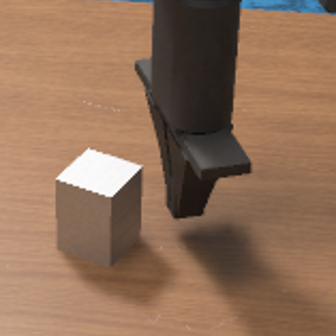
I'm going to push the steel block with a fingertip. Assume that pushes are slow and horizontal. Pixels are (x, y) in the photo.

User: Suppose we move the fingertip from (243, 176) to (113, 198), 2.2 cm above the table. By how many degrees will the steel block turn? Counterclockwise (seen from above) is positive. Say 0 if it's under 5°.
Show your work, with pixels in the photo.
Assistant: In the photo, it goes mostly left.
The center of mass is at (99, 208). Projected to the push's height, it's at (99, 201).
The push's line passes through the center of mass.
Pushing left, through the center of mass, slides it with almost no turn.
Answer: 0
